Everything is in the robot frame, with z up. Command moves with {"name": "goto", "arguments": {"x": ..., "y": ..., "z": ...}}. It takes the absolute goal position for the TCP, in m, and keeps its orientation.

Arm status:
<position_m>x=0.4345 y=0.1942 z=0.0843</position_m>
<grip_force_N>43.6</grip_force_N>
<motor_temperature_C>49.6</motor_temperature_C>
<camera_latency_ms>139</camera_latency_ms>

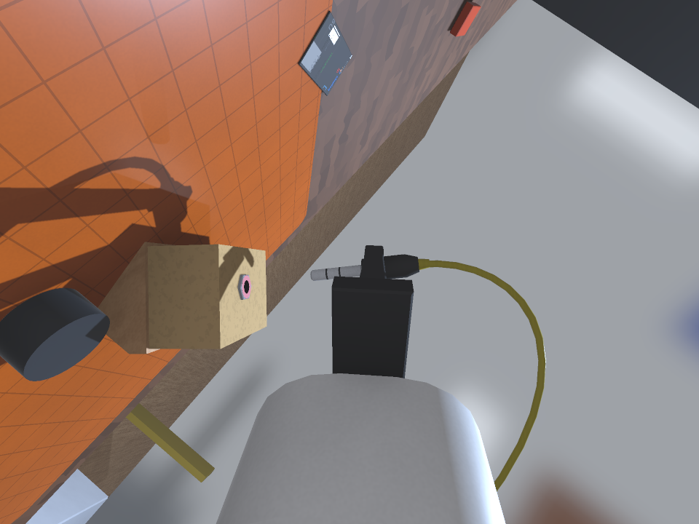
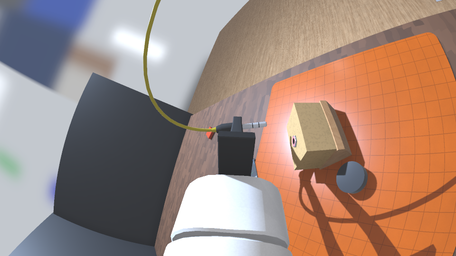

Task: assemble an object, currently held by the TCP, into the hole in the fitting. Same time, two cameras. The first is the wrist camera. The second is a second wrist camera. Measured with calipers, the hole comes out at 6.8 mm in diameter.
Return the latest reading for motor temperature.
49.6 C

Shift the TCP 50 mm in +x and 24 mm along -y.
{"name": "goto", "arguments": {"x": 0.4845, "y": 0.1702, "z": 0.0843}}
